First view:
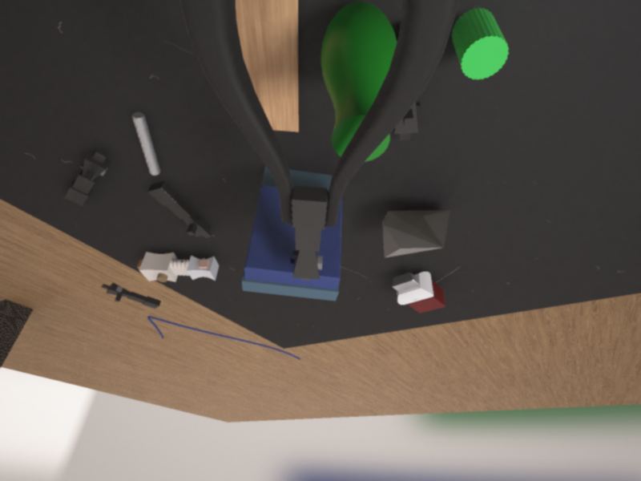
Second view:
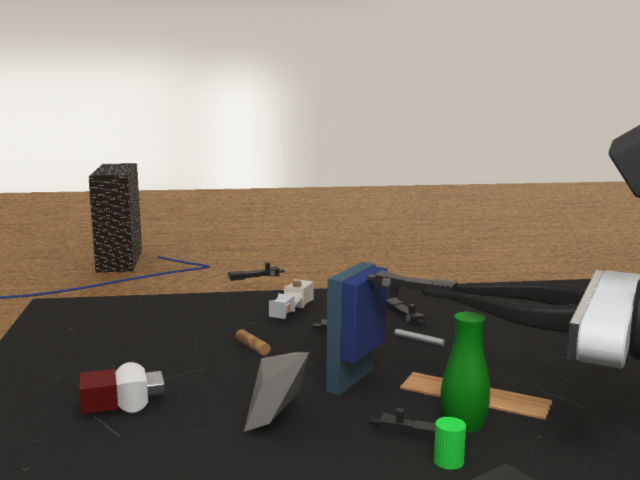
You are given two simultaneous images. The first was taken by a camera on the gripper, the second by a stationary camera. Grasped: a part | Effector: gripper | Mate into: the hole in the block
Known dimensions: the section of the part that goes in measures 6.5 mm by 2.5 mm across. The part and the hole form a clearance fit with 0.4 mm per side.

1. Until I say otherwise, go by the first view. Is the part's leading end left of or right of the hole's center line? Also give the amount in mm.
Right, 7.1 mm
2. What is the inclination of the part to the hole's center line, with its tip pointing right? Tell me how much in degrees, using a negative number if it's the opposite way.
+5
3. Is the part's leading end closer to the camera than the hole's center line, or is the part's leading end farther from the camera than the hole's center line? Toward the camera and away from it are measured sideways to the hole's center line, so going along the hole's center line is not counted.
Closer
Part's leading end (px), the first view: [306, 277]
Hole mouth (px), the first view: [296, 261]
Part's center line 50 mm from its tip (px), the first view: [308, 221]
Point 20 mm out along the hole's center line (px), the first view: [299, 240]
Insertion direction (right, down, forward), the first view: [-0.14, 0.57, 0.81]
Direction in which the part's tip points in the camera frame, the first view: [-0.05, 0.56, 0.82]
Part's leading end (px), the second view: [368, 276]
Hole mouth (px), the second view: [371, 287]
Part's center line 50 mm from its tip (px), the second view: [431, 285]
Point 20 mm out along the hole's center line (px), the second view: [394, 291]
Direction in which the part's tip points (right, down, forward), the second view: [-0.89, -0.11, 0.44]
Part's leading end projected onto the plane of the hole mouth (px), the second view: [368, 276]
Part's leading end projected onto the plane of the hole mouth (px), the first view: [306, 278]
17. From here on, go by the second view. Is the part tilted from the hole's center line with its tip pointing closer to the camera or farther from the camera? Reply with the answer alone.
Closer
